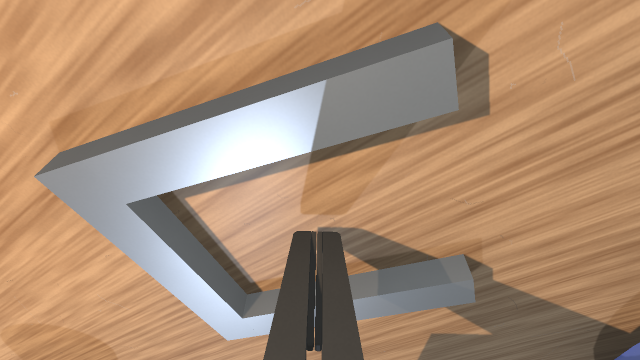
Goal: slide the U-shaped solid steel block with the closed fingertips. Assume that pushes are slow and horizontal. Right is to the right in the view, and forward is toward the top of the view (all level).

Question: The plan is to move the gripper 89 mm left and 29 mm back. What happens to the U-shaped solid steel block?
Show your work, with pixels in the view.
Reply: The push goes from [316, 234] to [99, 279].
In the view, it goes mostly left.
The center of mass is at [265, 244].
The push's line passes through the center of mass.
Pushing left, through the center of mass, slides it with almost no turn.
Answer: It slides along with almost no turn.

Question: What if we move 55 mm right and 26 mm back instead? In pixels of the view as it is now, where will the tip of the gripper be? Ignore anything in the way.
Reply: [456, 278]

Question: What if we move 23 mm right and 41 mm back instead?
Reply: [371, 298]
